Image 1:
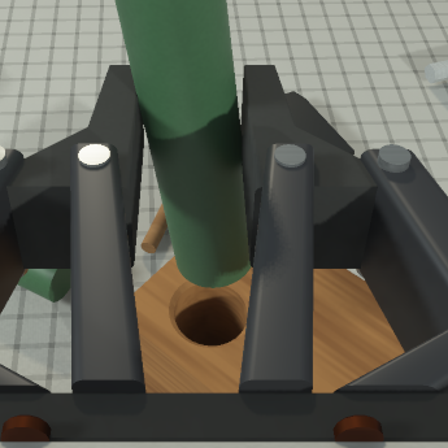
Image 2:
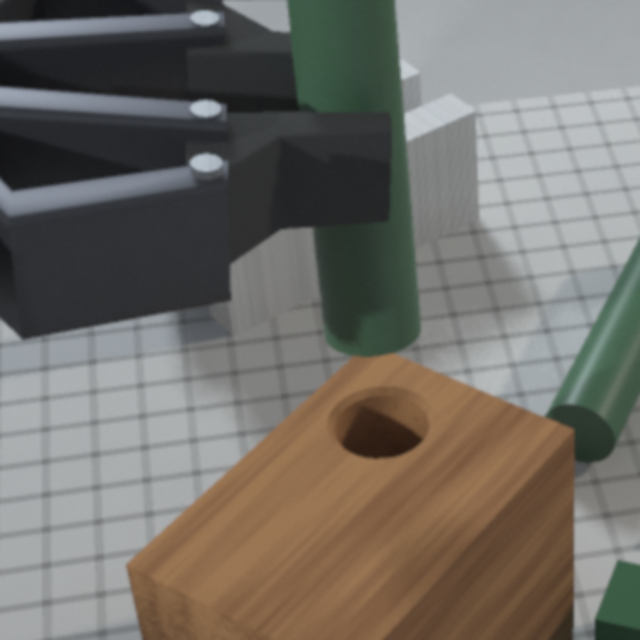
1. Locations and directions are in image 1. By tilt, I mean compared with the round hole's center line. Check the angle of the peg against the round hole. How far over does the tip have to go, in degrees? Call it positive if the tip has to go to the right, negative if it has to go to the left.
-8°

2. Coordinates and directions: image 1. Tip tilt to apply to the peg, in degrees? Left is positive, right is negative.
+8°
